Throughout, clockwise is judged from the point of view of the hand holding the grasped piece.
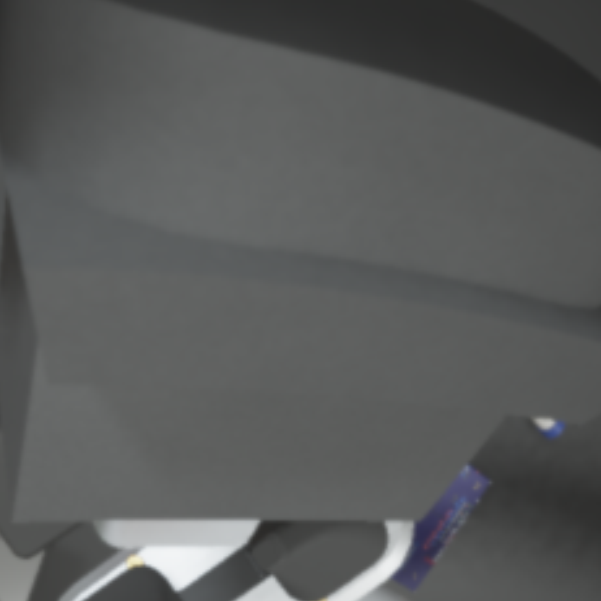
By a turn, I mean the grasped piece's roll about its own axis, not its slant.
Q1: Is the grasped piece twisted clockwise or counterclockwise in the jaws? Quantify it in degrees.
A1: counterclockwise, 5°

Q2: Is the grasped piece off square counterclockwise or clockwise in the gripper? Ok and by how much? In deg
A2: counterclockwise, 5°
